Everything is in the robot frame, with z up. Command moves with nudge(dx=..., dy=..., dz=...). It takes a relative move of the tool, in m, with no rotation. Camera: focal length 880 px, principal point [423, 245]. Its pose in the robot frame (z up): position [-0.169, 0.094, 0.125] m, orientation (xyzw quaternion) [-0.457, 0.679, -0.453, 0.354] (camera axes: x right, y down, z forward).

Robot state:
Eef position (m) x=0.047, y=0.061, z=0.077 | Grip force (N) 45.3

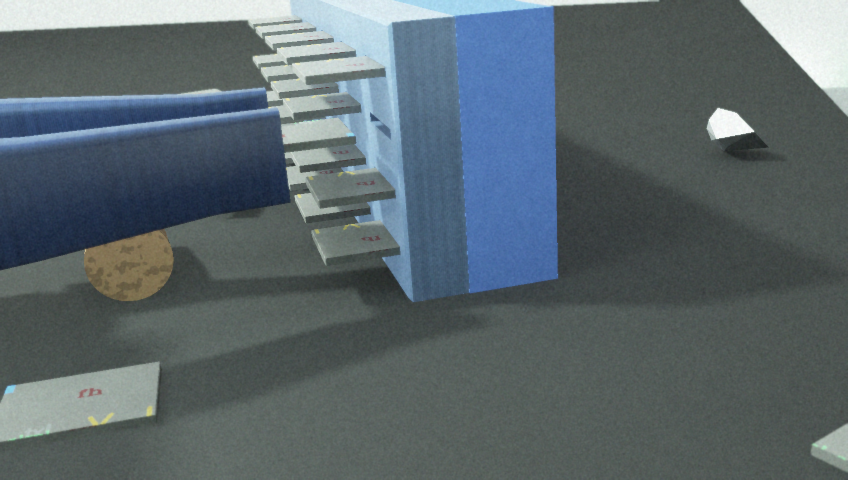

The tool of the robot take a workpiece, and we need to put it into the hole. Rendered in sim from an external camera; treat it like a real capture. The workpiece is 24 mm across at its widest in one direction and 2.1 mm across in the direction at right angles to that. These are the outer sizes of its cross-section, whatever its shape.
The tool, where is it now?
x=0.047, y=0.061, z=0.077
